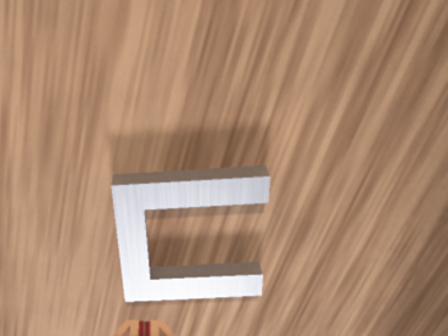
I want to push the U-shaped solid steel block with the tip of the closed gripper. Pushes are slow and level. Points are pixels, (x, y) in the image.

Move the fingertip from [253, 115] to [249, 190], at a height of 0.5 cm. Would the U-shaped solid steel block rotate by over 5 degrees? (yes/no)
yes
